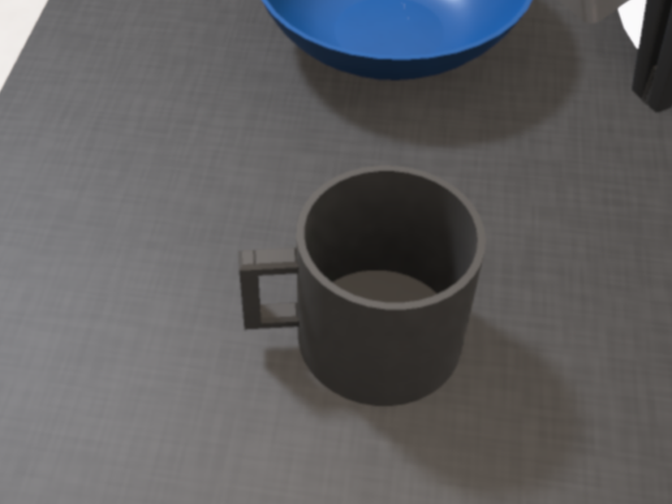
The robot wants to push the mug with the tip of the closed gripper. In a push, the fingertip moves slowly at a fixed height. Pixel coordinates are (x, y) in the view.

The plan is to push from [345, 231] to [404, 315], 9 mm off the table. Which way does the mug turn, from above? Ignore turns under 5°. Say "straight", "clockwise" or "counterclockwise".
clockwise
